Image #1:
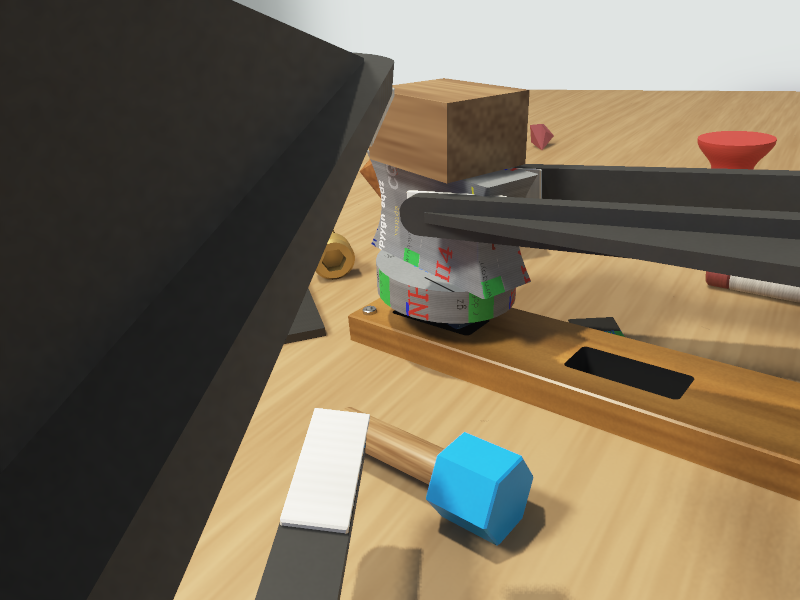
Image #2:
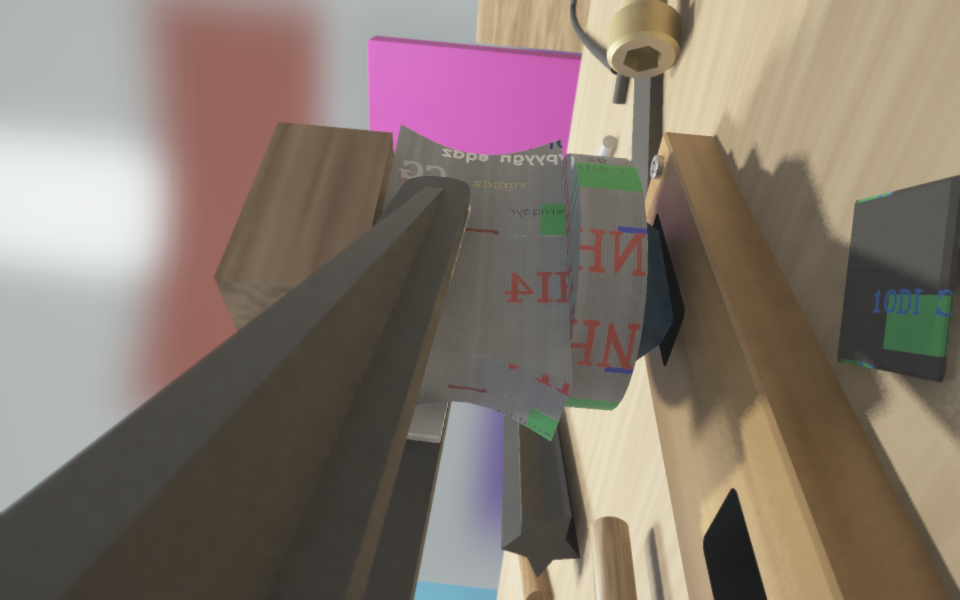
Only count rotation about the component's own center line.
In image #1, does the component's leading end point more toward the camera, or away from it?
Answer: away

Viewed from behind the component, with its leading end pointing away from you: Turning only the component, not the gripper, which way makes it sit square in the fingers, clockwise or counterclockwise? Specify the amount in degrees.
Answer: counterclockwise, 25 degrees

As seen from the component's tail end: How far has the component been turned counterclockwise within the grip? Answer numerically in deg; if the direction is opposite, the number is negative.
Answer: -25

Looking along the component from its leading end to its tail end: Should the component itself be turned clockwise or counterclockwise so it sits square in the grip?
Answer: clockwise

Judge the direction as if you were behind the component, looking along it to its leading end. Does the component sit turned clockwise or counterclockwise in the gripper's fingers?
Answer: clockwise
